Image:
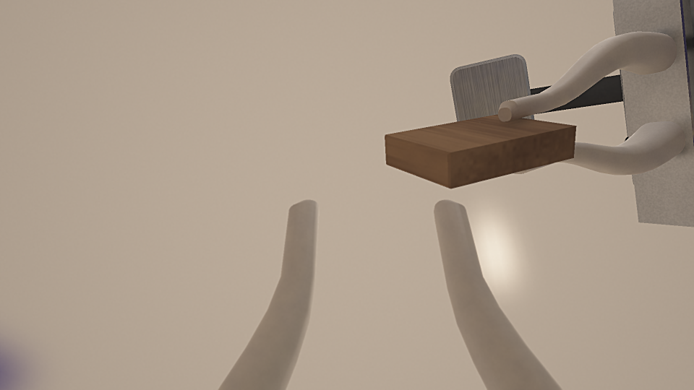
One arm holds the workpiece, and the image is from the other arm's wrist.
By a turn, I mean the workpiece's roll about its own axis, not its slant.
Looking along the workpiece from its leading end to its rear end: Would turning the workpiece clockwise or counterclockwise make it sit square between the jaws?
counterclockwise

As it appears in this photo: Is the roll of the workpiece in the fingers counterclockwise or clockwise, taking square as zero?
clockwise

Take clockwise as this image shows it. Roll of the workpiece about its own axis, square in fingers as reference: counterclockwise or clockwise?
clockwise

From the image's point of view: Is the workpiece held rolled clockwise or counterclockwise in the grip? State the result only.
clockwise
